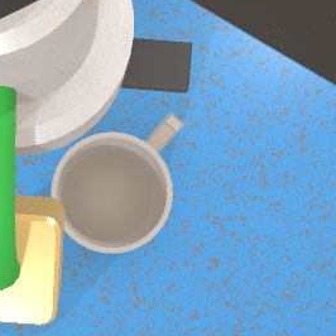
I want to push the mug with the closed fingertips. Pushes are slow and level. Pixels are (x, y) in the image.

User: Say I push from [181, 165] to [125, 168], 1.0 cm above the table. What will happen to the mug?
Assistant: It slides, and turns counterclockwise by about 15° (seen from above).
